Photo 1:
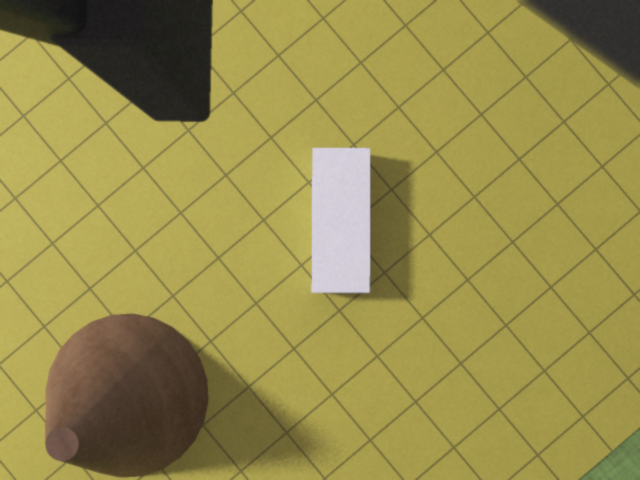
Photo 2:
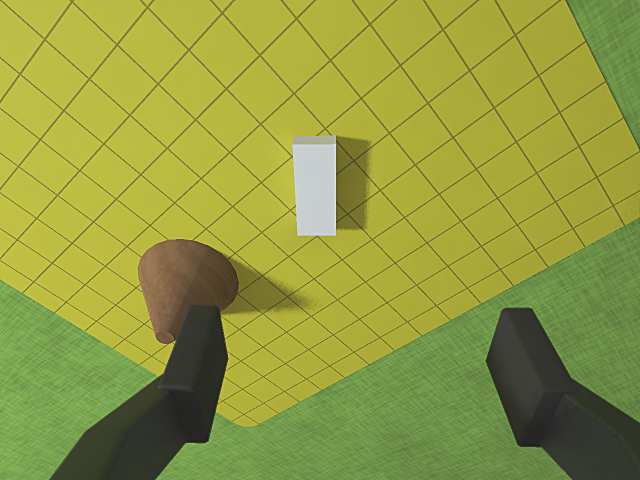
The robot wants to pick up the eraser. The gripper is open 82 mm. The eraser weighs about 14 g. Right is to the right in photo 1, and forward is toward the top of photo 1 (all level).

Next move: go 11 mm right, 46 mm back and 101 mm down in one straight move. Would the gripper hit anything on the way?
No
